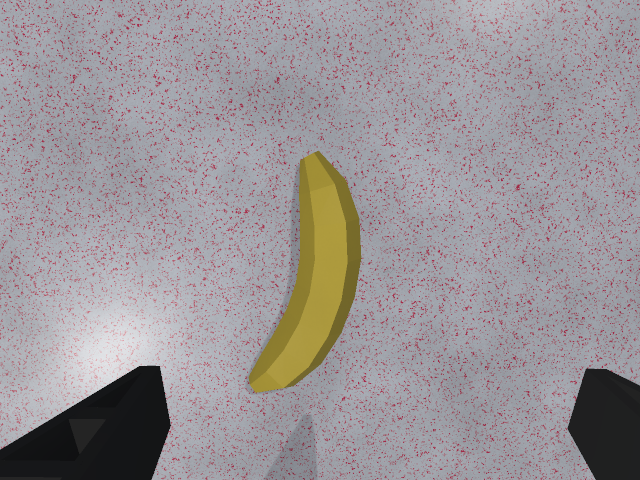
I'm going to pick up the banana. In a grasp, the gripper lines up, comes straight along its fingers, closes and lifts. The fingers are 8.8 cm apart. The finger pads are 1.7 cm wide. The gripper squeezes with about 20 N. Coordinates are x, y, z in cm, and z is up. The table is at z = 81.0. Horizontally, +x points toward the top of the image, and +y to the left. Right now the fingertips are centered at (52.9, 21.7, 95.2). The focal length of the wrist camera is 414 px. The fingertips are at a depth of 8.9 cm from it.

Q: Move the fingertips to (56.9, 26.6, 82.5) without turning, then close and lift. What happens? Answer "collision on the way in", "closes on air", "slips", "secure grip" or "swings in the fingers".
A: collision on the way in

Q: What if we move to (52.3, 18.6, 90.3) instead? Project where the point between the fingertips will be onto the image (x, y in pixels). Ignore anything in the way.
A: (446, 340)

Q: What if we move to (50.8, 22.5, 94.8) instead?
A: (332, 475)

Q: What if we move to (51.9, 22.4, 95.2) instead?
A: (341, 441)

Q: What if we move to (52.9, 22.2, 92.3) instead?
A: (344, 346)
